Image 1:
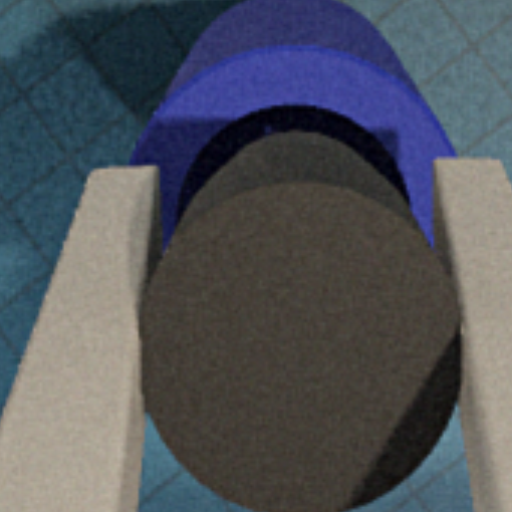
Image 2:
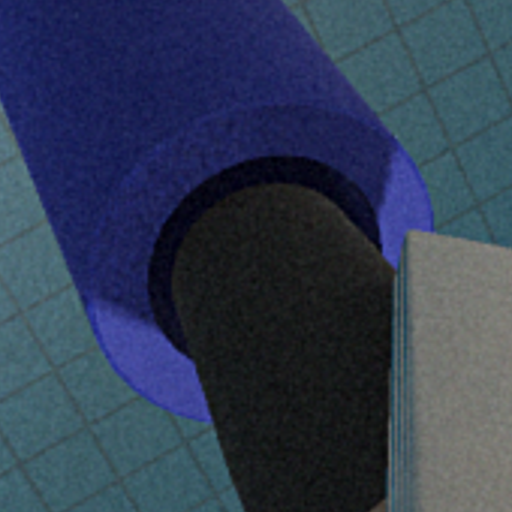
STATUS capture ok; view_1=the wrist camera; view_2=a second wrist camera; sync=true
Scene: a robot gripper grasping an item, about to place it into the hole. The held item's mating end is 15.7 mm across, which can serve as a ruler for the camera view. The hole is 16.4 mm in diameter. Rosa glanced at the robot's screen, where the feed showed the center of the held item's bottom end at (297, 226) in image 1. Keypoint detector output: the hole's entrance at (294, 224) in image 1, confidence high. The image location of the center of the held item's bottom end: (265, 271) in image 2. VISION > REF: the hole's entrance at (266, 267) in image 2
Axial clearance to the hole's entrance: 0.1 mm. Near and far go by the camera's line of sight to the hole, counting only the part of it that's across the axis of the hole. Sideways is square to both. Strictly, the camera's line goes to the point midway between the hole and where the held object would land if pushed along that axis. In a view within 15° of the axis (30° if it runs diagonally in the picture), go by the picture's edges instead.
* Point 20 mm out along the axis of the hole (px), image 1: (295, 280)
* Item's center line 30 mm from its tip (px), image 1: (299, 318)
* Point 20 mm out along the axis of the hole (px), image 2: (359, 421)
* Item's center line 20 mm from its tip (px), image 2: (357, 426)
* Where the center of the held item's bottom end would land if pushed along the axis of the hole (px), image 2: (264, 270)
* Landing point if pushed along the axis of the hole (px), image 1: (297, 225)
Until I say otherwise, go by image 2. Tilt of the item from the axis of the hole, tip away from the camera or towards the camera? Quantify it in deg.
0°
